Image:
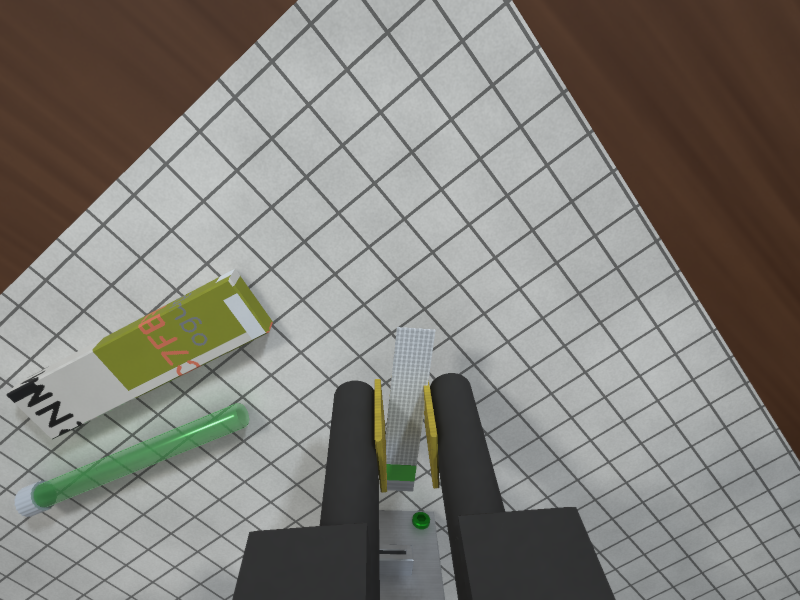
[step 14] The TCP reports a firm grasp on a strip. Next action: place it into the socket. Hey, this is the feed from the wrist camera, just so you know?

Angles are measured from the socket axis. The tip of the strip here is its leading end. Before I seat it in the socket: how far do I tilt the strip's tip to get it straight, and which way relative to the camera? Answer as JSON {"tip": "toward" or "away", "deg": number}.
{"tip": "away", "deg": 2}
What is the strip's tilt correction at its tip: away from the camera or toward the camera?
The tip needs 2° away from the camera.
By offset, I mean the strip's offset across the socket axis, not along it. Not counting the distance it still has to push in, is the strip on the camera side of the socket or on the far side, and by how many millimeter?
On the camera side, 2 mm.
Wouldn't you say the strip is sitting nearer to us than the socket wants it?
Yes
